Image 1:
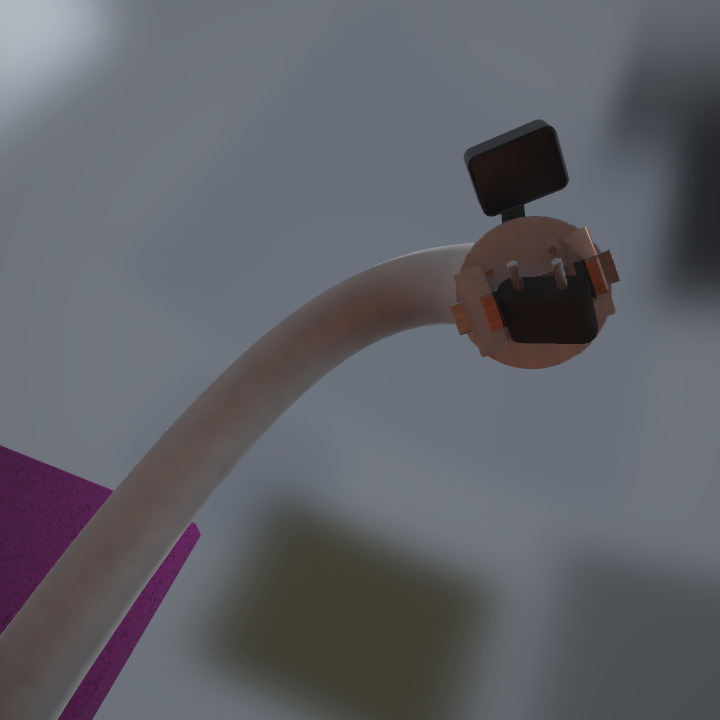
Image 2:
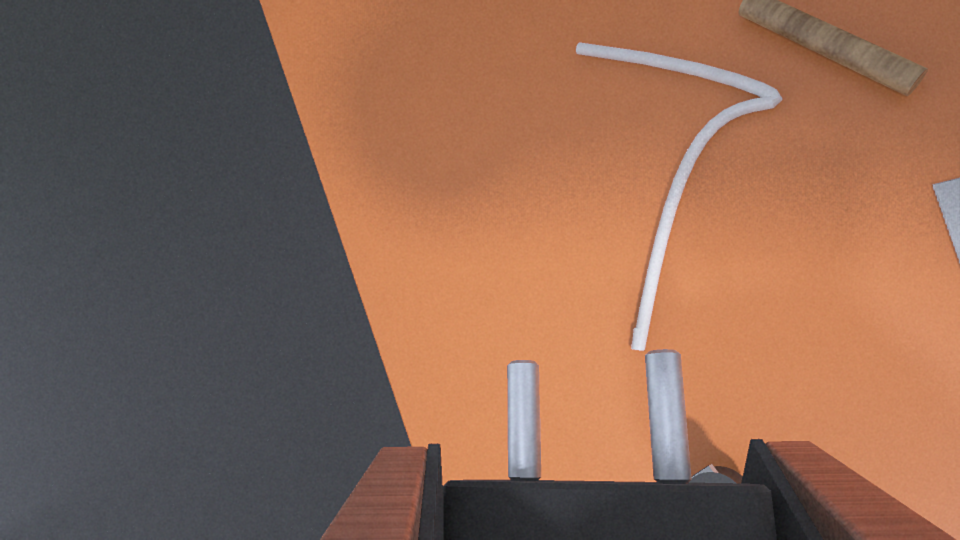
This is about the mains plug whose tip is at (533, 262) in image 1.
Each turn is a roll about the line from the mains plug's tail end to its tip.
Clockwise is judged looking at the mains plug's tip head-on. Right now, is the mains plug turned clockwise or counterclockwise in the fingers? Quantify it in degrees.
Clockwise, 27.0°
